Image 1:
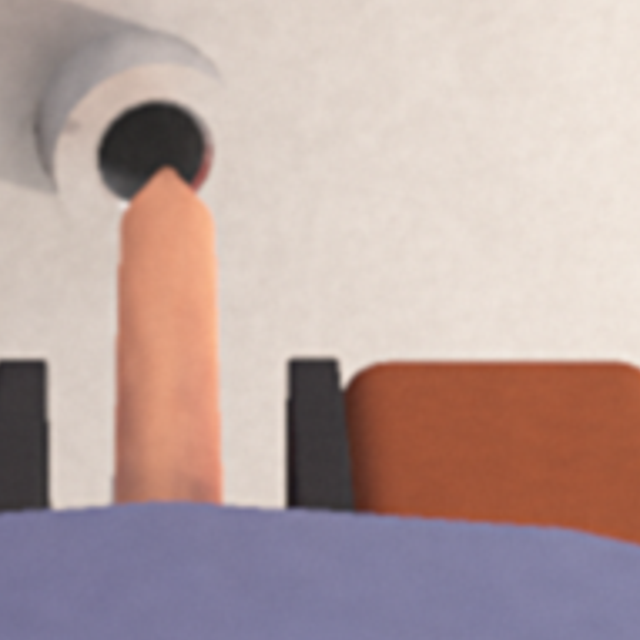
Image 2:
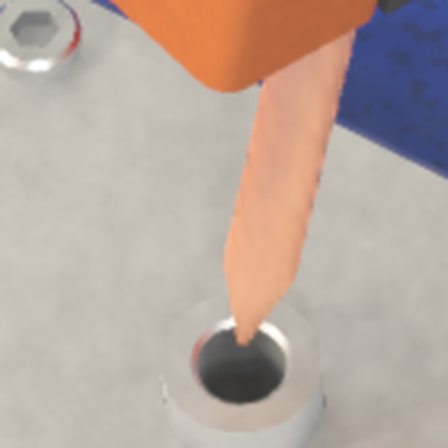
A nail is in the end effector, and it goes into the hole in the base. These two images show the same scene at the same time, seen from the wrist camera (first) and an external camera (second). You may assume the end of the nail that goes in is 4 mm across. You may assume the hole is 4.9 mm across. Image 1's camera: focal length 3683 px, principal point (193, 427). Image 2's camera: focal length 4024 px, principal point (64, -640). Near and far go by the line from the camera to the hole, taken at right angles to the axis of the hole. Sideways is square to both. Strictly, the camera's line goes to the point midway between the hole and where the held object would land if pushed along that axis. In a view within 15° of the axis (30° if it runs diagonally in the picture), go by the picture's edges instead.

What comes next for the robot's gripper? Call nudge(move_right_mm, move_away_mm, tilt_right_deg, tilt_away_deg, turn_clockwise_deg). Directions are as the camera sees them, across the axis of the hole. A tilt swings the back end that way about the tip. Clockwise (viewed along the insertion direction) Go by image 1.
nudge(-0.1, 0.2, 12, 8, 0)
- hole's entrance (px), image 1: (152, 157)
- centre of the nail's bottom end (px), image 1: (166, 174)
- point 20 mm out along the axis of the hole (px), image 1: (277, 363)
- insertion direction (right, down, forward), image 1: [-0.25, -0.46, 0.85]
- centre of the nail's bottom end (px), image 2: (242, 340)
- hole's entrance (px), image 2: (241, 361)
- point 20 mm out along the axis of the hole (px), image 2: (226, 144)
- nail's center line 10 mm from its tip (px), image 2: (272, 213)
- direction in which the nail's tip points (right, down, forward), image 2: [-0.13, 0.81, 0.57]
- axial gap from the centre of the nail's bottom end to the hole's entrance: 2 mm
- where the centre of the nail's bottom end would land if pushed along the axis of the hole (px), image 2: (244, 364)
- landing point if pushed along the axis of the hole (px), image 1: (153, 152)
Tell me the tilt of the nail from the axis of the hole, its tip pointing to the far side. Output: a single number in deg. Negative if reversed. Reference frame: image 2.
-8
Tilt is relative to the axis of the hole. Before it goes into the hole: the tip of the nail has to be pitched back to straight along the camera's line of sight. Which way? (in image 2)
Away from the lens
